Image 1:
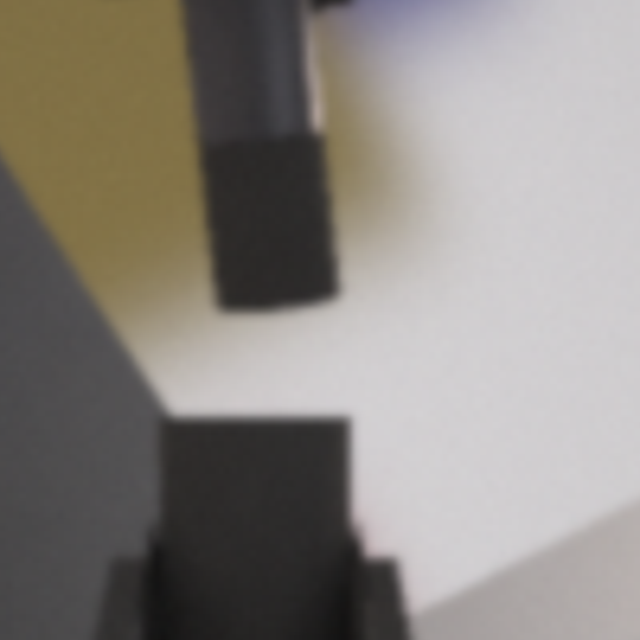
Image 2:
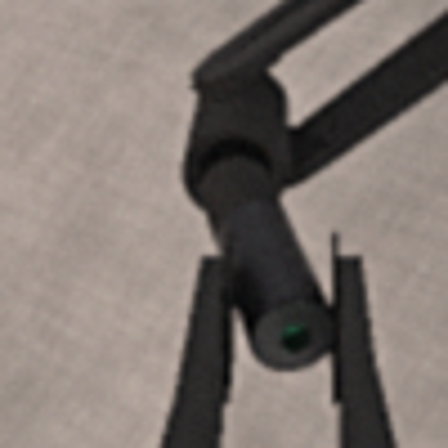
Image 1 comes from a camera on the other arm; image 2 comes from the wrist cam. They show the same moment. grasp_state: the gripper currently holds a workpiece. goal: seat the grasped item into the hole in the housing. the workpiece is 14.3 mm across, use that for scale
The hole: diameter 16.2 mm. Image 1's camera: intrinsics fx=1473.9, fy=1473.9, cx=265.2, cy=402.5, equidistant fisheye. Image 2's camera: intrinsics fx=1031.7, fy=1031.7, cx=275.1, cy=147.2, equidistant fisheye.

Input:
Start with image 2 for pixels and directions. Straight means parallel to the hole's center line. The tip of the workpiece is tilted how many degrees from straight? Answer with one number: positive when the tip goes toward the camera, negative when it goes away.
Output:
-2°

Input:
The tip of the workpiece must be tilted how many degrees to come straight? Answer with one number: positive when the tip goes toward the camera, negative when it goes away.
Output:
+2°

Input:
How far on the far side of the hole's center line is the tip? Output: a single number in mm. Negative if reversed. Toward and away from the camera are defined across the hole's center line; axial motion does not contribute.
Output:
-3.6

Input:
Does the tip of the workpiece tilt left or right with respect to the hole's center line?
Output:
Left

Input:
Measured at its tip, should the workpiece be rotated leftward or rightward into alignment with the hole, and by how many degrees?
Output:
Rightward, 13°
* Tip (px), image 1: [278, 304]
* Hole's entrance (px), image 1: [255, 416]
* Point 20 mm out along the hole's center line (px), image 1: [255, 242]
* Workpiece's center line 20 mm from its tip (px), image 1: [259, 127]
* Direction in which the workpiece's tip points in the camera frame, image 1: [0.11, 0.97, 0.21]
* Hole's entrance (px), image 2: [234, 175]
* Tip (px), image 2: [234, 189]
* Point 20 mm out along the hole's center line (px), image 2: [228, 224]
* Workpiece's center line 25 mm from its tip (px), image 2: [261, 254]
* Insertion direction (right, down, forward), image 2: [0.02, -0.44, 0.90]
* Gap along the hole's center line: 12.7 mm
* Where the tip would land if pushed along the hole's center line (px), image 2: [238, 160]
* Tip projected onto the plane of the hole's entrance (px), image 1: [278, 416]

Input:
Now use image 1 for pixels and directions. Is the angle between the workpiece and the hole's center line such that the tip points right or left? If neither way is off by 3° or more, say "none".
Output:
Right

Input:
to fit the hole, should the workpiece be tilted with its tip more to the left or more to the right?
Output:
left

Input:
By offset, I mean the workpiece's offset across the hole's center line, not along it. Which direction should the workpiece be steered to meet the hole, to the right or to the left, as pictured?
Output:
It should be steered to the left.
